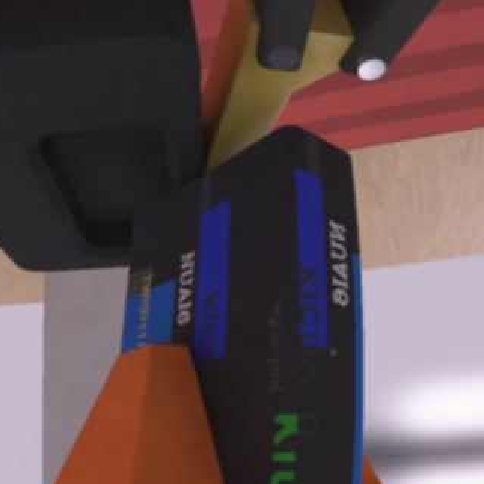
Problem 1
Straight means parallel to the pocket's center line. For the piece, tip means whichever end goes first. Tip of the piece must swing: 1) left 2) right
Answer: 1

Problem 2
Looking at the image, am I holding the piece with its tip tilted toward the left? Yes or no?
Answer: No

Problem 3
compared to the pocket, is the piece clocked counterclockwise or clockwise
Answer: clockwise

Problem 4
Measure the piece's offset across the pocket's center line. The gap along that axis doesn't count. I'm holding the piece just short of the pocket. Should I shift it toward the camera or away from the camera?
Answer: I should shift it away from the camera.

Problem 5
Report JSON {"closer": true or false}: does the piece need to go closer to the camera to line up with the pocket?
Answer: {"closer": false}

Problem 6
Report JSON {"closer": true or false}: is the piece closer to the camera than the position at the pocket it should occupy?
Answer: {"closer": true}

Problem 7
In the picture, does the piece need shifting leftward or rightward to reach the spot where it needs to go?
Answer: It needs shifting leftward.

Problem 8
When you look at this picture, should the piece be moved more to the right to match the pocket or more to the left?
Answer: left
